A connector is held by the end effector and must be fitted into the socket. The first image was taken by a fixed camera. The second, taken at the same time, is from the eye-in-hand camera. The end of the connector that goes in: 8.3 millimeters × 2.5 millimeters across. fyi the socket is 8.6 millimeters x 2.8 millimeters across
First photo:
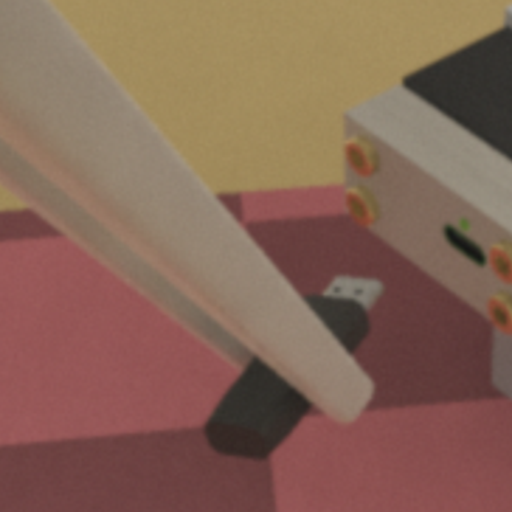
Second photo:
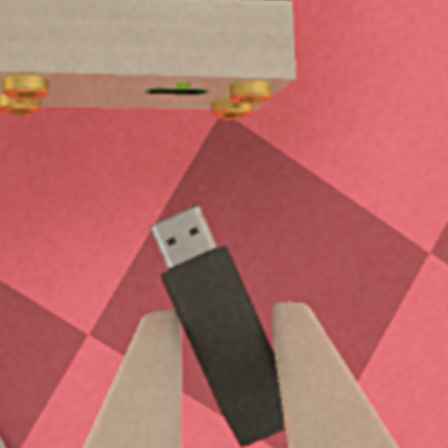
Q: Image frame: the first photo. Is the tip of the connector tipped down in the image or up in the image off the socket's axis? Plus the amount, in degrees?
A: up, 17°
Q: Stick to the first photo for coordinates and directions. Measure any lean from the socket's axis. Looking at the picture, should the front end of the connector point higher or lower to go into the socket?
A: lower
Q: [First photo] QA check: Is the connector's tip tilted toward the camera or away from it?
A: The tip is tilted 15° away from the camera.
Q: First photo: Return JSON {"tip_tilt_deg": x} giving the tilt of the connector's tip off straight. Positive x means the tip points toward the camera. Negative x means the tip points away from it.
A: {"tip_tilt_deg": -15}
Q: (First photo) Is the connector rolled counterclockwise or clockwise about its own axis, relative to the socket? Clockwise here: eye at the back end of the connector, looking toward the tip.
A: counterclockwise
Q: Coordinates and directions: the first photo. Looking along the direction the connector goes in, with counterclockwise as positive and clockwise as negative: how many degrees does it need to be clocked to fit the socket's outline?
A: -16°
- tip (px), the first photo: (360, 284)
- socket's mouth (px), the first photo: (464, 245)
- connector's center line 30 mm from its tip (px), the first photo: (257, 413)
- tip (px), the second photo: (173, 216)
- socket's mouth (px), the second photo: (176, 91)
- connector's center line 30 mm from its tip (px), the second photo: (254, 398)
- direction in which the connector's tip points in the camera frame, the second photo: [-0.40, -0.91, -0.13]
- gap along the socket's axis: 19 mm
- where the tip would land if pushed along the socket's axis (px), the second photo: (167, 88)
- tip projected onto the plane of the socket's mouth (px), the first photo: (456, 230)
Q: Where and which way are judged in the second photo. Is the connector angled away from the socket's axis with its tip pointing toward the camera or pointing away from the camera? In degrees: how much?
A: toward, 6°
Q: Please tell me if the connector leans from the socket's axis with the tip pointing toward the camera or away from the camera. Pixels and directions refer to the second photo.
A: toward
